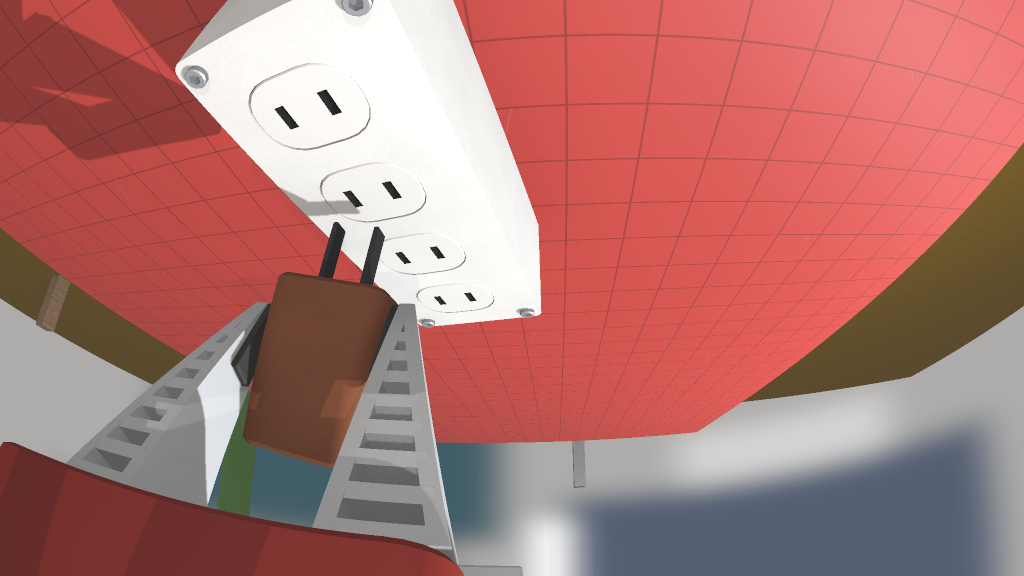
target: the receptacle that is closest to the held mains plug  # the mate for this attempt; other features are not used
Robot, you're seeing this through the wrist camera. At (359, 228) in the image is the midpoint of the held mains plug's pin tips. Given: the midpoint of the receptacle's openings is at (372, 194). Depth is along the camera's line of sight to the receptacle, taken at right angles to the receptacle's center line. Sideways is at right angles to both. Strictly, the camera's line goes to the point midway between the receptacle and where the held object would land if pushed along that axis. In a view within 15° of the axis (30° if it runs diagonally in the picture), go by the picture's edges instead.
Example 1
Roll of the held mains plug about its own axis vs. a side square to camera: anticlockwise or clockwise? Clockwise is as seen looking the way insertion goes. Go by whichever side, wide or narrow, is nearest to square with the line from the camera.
anticlockwise
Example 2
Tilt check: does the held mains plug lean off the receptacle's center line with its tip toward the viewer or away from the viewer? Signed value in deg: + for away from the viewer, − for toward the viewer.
-13
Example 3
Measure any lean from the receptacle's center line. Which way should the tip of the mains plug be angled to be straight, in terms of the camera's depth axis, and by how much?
Away from the camera, 13°
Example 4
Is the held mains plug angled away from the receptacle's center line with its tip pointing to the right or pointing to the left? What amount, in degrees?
4° right
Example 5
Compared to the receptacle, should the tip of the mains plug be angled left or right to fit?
Left.
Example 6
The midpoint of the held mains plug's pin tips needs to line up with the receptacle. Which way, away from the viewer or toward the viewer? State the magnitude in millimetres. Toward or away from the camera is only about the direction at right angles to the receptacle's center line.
8.1 mm toward
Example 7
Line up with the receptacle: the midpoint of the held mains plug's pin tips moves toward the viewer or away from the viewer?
toward
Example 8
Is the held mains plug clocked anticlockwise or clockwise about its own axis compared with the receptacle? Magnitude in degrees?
14° clockwise
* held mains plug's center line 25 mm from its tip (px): (337, 312)
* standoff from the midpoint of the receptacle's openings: 6.5 mm
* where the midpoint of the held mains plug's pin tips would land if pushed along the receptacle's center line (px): (363, 210)
